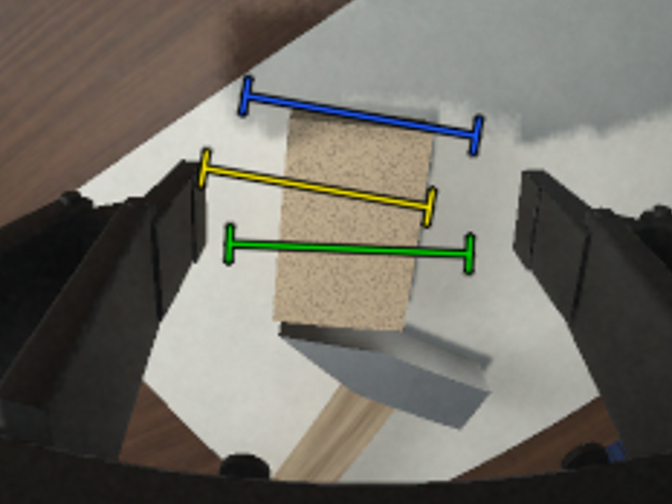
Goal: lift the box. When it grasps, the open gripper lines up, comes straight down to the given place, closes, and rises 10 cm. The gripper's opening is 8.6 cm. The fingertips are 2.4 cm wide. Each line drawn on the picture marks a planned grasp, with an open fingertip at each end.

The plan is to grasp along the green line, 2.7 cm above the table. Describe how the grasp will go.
The fingers miss it, and close on air.
